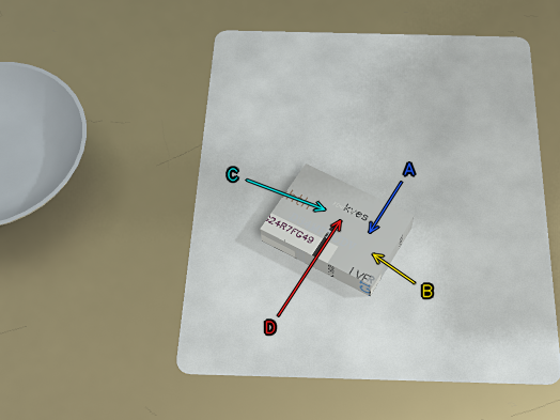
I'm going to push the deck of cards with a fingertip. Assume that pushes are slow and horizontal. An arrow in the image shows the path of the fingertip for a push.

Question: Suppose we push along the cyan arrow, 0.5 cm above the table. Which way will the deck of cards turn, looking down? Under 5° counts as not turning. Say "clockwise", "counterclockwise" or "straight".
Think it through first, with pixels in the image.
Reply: The push goes from (246, 180) to (324, 209).
In the image, it goes mostly right.
The center of mass is at (337, 228).
The push's line passes above the center of mass.
Pushing right, above the center of mass, turns it clockwise.
Answer: clockwise
